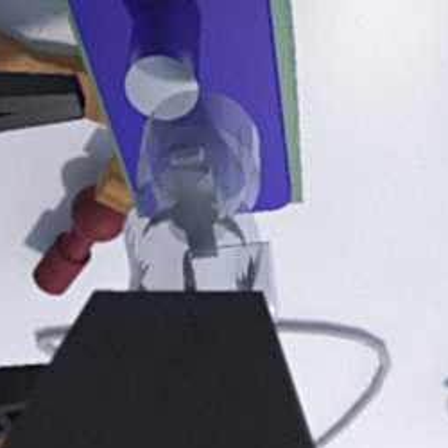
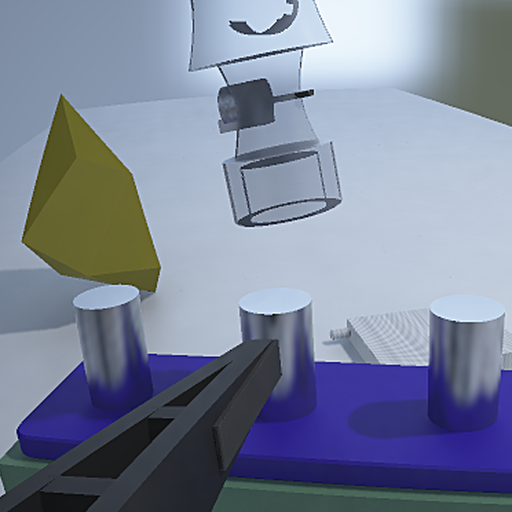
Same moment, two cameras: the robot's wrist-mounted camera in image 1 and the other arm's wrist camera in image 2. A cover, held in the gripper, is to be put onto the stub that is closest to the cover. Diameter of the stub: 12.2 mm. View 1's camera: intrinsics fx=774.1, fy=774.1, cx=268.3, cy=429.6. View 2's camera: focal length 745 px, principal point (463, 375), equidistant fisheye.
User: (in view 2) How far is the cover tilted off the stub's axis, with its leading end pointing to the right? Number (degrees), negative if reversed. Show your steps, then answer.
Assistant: Leading end at (288, 211)
30 mm back along its center line: (256, 35)
If it were straight, that would be at (285, 32)
The difference has a component of 29.2 px to the left
At about 6.23 px/mm, that's 29.2 / 6.23 = 4.7 mm
Its tail end leans asin(4.7 / 30) = 9° that way, so its leading end points to the right
=> 9
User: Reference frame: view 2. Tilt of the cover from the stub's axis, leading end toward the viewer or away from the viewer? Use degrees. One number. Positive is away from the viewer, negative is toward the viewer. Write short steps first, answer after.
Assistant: If it were straight, the cover would be seen about 76° from end-on
It's seen about 80° from end-on
Its tail end leans 80 - 76 = 4° away from the viewer, so its leading end points toward the viewer
=> -4
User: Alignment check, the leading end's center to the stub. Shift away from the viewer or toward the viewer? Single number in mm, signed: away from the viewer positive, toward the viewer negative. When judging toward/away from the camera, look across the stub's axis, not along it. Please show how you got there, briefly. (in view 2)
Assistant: View 2: leading end at (288, 211), stub at (275, 300)
View 1: leading end at (201, 145), stub at (161, 89)
Let g be the gap along the axis, d the offset away from view 2's camera, and s the offset to the right in view 2
s ≈ 3.0 mm
In view 2 it looks 14.8 mm out along the axis: 0.94 g + 0.35 d = 14.8
In view 1 it looks 7.0 mm across the axis (right is positive): 0.84 d + 0.54 s = 7.0
Solving: g = 13.4 mm, d = 6.4 mm
=> -6.4
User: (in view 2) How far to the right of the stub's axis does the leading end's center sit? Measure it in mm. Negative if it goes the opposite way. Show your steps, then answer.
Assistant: Leading end at (288, 211), stub at (275, 300)
Gap along the axis ≈ 13.4 mm
Pushed straight on, it lands at (292, 286)
Its miss has a component of 17.6 px to the right
Scale that way ≈ 5.85 px/mm
Offset = 17.6 / 5.85 = 3.0 mm
=> 3.0
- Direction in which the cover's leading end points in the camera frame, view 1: [-0.02, -0.77, 0.64]
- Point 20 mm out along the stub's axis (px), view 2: (269, 181)
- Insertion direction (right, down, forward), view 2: [-0.04, 0.89, 0.45]
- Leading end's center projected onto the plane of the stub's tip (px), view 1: (203, 91)
